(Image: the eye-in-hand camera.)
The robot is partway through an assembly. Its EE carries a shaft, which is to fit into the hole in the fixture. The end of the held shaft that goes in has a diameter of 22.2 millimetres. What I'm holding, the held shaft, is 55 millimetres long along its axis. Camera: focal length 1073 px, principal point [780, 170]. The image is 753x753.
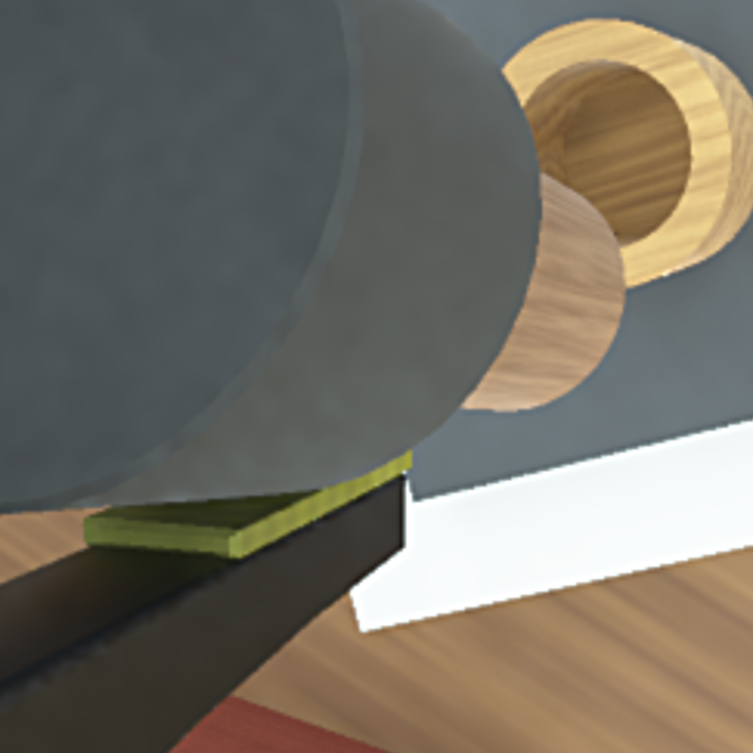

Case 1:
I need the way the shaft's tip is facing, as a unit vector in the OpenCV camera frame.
[0.20, 0.24, 0.95]
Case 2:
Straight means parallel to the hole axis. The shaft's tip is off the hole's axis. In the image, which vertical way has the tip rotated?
Down
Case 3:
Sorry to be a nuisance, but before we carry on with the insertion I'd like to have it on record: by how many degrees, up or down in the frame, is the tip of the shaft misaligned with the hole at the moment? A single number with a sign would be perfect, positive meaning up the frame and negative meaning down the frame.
-14.5°
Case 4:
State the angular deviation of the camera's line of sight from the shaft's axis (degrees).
25.9°
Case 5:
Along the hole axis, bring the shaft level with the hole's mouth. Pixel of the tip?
[602, 271]
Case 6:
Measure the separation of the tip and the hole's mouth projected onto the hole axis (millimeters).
22.3 mm
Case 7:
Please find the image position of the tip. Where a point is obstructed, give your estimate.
[524, 294]
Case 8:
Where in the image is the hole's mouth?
[599, 154]
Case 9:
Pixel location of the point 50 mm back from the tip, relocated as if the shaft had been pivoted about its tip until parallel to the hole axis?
[119, 416]
